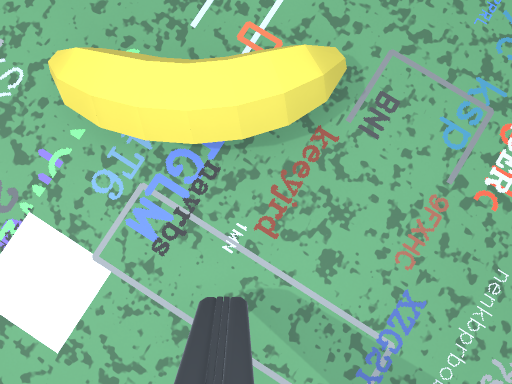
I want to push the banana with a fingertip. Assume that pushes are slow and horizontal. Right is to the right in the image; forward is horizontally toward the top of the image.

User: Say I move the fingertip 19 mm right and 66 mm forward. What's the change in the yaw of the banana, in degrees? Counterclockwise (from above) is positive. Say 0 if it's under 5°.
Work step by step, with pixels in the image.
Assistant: The push goes from [223, 302] to [288, 83].
In the image, it goes mostly up.
The center of mass is at [194, 90].
The push's line passes right of the center of mass.
Pushing up, right of the center of mass, turns it counterclockwise.
Answer: 19

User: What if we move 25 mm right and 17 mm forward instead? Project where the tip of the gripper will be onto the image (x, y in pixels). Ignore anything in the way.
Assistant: [310, 244]
